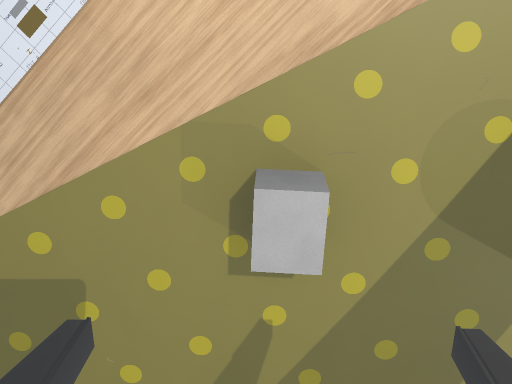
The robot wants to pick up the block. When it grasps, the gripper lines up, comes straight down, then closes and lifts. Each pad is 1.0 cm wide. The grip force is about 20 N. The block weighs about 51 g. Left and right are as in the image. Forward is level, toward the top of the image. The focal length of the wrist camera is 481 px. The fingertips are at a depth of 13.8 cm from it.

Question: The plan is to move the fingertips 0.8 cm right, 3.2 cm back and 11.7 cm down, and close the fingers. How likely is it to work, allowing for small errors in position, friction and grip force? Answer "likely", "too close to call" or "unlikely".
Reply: likely

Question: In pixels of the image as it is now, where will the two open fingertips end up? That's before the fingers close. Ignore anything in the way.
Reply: (192, 251) and (384, 254)
